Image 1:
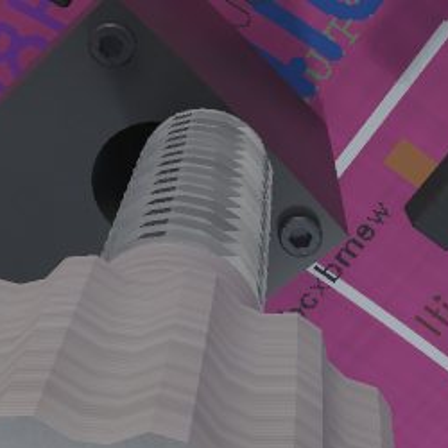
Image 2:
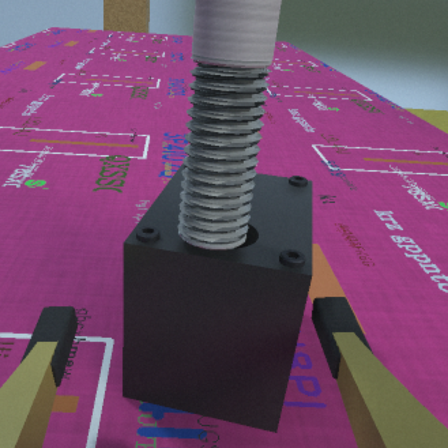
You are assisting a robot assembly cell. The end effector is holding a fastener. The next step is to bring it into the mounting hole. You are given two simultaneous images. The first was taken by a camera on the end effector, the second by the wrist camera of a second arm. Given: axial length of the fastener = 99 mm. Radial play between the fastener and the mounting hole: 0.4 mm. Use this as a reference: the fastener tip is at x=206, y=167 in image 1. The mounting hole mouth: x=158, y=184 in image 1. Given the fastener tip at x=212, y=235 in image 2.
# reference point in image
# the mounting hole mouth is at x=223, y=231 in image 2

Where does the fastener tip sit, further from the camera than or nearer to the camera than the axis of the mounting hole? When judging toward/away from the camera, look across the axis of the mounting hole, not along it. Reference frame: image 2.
Nearer
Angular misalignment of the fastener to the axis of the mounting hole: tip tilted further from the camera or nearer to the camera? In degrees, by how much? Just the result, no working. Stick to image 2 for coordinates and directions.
Nearer, 2°
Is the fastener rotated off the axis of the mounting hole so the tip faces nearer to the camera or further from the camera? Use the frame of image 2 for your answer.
Nearer
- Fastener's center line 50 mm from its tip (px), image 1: x=169, y=336
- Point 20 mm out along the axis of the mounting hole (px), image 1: x=144, y=236
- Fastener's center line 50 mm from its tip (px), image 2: x=233, y=45
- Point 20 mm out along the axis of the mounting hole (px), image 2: x=231, y=167
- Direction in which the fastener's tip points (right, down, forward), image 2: [-0.07, 0.89, 0.45]
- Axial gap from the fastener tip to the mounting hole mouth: 2 mm
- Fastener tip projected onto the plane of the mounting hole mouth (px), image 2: x=211, y=242
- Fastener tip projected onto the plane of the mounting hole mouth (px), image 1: x=207, y=162
